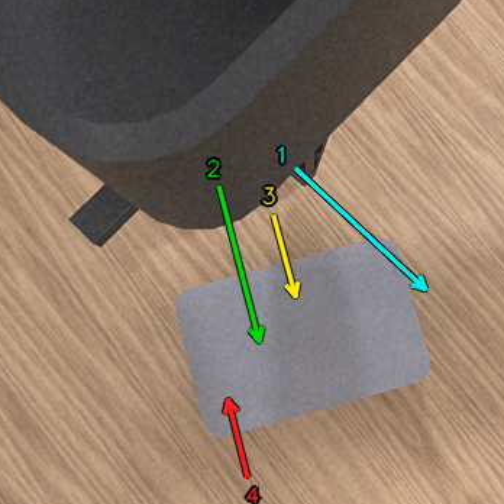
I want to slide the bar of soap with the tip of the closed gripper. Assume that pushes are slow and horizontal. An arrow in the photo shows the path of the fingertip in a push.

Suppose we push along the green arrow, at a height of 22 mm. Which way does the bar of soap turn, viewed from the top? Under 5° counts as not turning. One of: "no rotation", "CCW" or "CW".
CCW

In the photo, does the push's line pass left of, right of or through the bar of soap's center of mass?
Left of it

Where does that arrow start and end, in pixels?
From (219, 187) to (259, 340)
